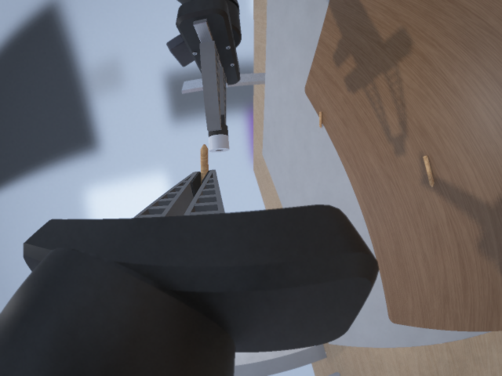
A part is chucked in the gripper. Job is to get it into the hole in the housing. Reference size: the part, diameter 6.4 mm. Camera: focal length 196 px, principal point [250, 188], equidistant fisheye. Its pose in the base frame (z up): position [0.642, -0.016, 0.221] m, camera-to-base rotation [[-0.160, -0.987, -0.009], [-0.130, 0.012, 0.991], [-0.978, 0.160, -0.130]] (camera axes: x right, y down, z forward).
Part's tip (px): [204, 144]
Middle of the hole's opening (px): [219, 150]
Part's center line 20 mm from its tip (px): [204, 168]
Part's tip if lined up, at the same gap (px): [219, 150]
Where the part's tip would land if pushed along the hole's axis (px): [204, 143]

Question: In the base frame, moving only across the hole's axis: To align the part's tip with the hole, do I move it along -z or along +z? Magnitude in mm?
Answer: -z, 11.4 mm

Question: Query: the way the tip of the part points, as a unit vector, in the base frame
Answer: [0.99, -0.01, -0.13]

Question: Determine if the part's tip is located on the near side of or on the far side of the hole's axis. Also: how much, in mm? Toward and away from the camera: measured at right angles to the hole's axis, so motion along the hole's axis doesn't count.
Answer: Hard to tell from this view: probably between 36.0 mm to the near side and 16.0 mm to the near side. A closer look or another angle would help.

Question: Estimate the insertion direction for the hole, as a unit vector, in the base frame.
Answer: [1.00, 0.00, -0.07]

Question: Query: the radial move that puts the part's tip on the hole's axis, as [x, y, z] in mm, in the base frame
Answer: [-0.8, 31.4, -11.4]

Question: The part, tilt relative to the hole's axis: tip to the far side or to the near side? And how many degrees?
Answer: Hard to tell from this view: probably between 18° to the near side and 19° to the far side. A closer look or another angle would help.

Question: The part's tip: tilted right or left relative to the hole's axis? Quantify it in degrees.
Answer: Right, 3°
